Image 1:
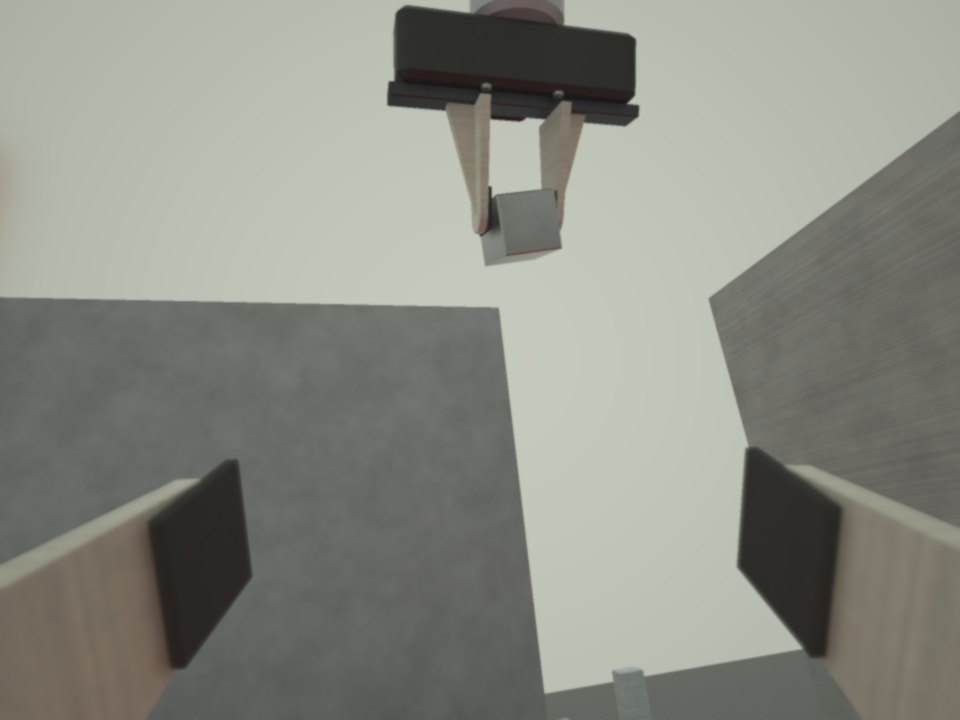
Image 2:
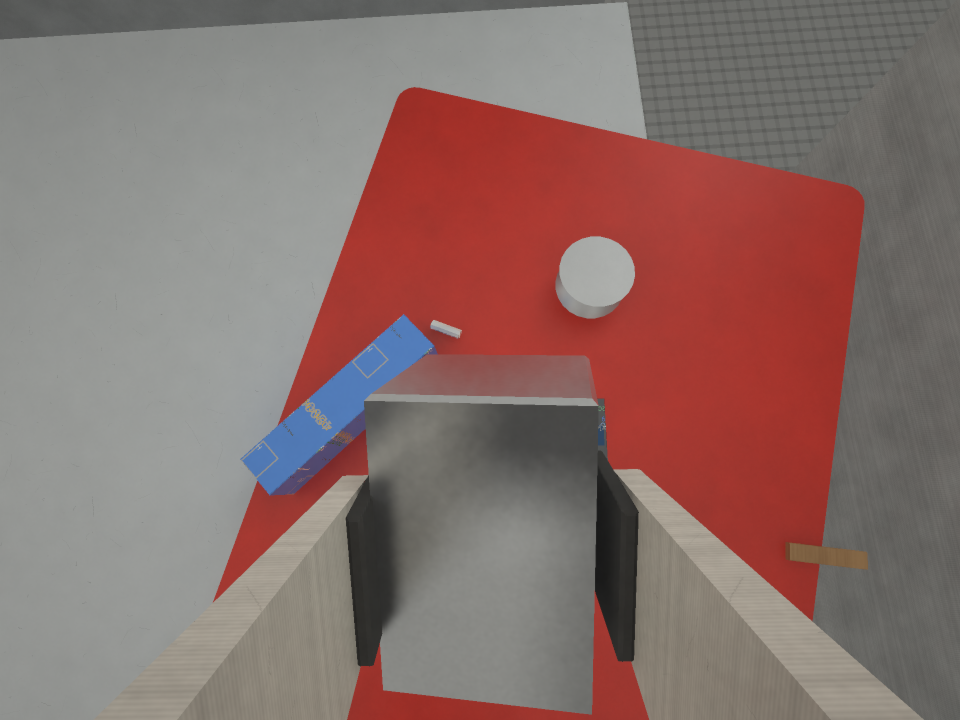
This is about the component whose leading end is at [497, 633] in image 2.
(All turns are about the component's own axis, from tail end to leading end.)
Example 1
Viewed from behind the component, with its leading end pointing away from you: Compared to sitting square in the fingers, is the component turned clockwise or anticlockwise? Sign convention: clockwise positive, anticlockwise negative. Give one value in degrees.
9

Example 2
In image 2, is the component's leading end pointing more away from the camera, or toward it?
Away
